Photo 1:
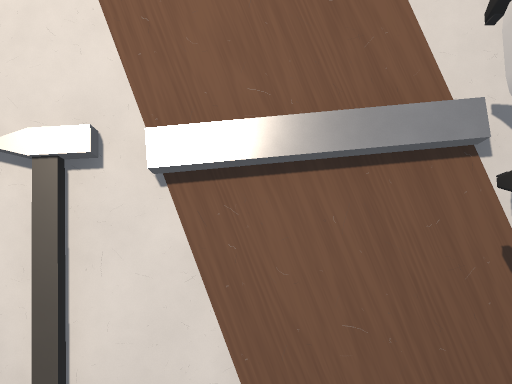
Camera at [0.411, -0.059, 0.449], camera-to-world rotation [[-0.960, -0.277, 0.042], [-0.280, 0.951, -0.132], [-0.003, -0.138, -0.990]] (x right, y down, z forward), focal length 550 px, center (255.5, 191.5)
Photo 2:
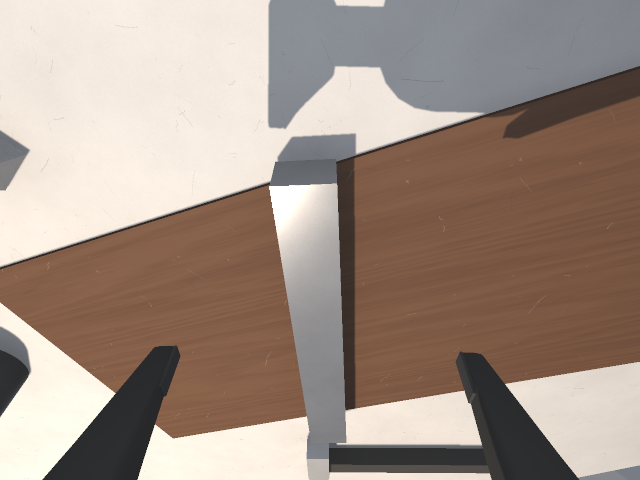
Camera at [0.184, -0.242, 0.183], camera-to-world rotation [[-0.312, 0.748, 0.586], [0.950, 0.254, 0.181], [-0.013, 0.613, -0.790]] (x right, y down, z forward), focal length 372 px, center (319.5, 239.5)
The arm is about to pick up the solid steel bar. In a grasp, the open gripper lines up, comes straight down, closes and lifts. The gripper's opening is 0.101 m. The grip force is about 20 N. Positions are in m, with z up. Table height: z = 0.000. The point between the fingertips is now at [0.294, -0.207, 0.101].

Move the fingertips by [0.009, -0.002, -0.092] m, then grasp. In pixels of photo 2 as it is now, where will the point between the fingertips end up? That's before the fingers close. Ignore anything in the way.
[312, 223]

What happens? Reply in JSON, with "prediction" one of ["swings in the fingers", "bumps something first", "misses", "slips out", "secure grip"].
{"prediction": "swings in the fingers"}

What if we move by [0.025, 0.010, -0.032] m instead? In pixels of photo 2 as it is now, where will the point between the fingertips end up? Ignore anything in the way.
[322, 329]

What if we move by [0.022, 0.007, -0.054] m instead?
[318, 290]

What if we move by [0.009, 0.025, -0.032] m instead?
[365, 315]

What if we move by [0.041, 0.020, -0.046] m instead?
[331, 331]

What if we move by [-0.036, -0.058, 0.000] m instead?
[159, 238]

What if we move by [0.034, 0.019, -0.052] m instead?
[334, 313]

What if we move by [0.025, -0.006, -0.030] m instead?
[290, 326]
